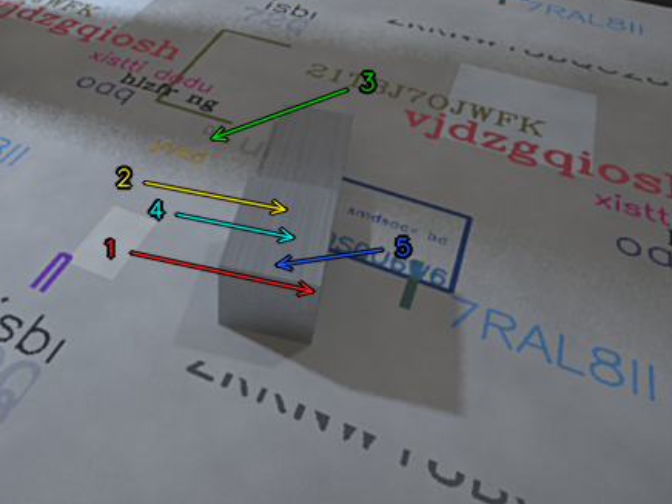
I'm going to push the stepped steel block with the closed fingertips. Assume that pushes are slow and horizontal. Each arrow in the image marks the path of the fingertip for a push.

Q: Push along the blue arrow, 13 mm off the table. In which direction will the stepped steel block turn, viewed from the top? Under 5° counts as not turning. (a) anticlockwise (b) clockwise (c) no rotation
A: b

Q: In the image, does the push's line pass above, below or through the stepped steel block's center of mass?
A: Below it

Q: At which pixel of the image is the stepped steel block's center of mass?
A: [289, 220]

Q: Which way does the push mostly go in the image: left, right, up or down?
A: left

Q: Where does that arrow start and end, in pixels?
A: From [381, 249] to [278, 264]
